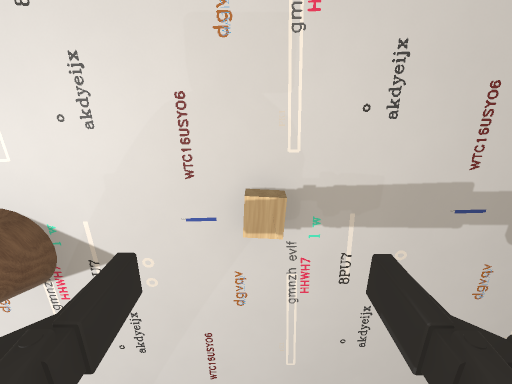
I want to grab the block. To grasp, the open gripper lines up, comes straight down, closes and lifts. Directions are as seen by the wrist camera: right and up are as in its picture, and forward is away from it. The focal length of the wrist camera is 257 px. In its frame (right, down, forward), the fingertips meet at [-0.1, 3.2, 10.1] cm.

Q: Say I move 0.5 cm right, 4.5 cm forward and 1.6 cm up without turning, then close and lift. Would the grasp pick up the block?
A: No

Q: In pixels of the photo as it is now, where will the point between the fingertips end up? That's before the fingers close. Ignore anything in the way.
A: [262, 220]

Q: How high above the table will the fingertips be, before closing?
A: 1.7 cm

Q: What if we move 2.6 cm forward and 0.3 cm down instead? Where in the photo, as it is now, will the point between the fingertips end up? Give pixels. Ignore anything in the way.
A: [254, 263]

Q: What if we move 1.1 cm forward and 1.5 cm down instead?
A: [254, 299]

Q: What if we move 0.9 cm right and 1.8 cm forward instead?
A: [273, 261]

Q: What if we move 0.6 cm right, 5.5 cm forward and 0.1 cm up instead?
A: [264, 244]
